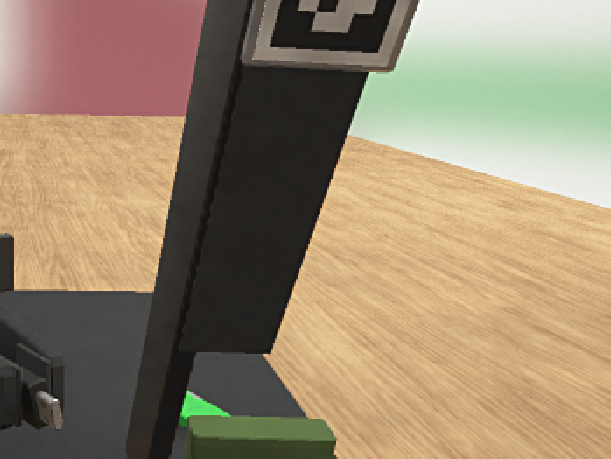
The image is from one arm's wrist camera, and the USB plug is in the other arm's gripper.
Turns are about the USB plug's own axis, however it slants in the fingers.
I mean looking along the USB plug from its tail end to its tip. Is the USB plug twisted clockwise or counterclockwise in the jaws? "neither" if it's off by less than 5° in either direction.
Clockwise
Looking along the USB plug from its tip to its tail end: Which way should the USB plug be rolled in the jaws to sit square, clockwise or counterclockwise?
Clockwise
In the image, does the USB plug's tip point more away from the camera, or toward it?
Toward
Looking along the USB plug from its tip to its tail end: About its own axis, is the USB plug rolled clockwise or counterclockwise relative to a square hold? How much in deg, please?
12° counterclockwise
